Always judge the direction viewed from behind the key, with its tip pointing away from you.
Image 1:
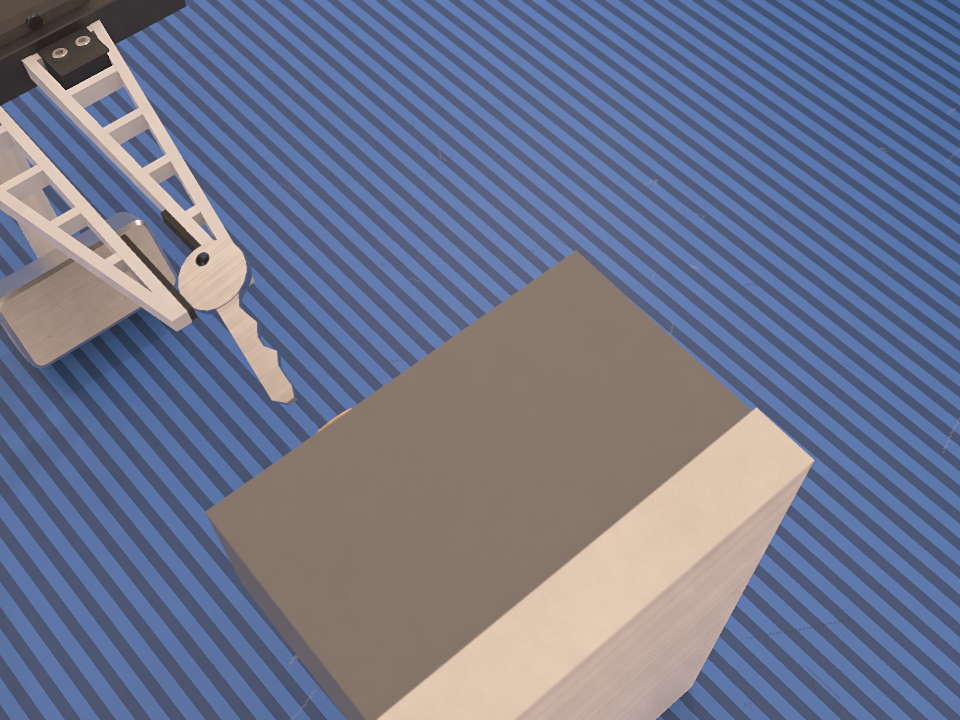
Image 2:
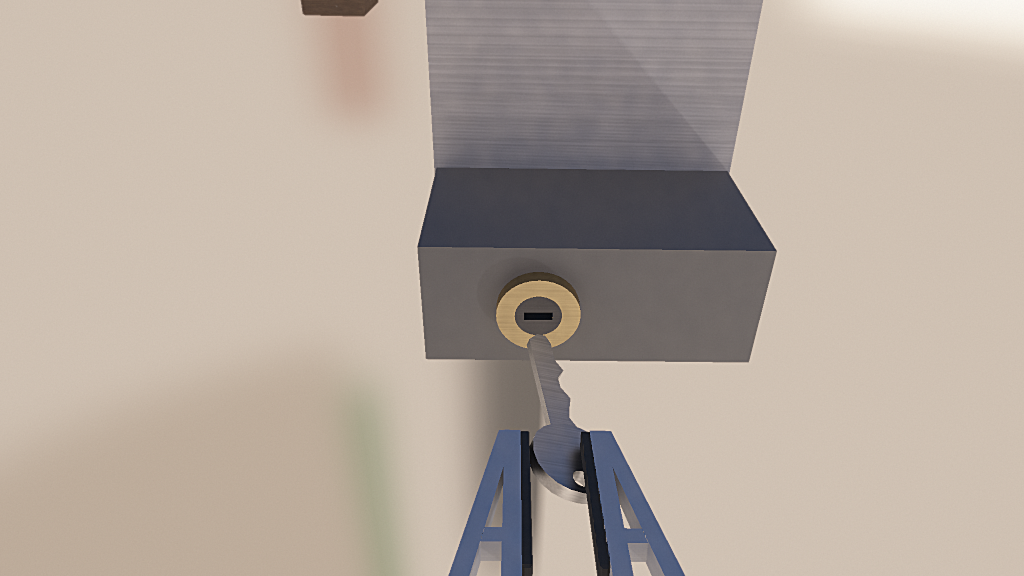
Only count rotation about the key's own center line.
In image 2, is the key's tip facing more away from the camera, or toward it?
Away

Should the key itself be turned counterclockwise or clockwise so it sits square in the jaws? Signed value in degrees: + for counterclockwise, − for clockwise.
+20

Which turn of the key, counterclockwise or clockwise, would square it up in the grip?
Counterclockwise
